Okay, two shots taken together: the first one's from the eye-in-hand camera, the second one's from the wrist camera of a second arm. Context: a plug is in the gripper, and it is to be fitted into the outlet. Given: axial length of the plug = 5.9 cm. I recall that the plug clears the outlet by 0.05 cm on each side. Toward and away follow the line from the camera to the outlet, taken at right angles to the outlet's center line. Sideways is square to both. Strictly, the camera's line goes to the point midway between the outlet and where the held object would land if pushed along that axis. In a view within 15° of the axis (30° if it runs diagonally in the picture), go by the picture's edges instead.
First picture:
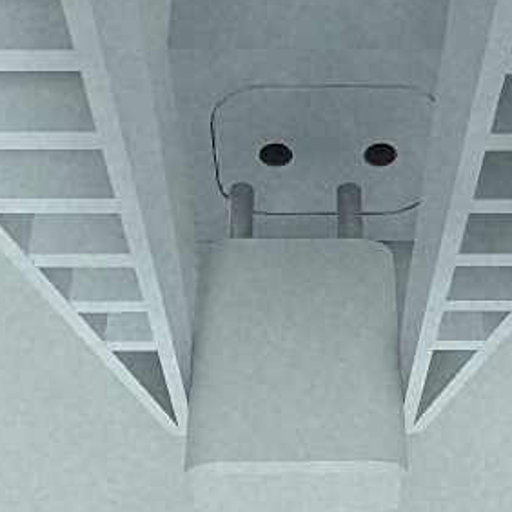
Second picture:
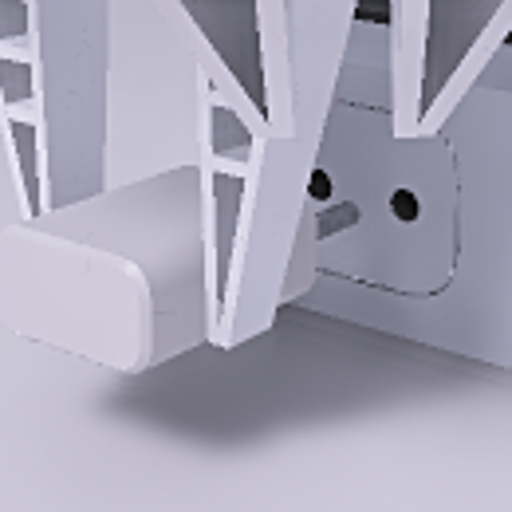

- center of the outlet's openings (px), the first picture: (328, 155)
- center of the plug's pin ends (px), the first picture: (295, 188)
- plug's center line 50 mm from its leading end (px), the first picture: (296, 442)
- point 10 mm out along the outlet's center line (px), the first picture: (329, 197)
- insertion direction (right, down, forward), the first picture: [-0.02, -0.86, 0.51]
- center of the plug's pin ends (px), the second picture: (308, 200)
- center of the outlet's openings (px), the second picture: (361, 195)
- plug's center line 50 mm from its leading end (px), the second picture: (106, 283)
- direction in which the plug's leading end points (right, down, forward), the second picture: [0.56, -0.16, 0.81]
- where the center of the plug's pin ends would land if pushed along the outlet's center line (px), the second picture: (334, 190)
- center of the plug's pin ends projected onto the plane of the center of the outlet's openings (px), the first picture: (295, 156)

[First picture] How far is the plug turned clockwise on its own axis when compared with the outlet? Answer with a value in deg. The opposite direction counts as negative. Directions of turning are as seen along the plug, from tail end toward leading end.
0

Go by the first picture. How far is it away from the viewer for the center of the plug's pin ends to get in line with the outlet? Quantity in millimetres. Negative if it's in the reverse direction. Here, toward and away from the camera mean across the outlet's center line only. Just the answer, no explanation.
0

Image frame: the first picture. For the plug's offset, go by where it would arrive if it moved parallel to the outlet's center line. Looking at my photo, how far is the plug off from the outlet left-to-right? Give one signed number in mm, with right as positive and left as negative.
-6 mm
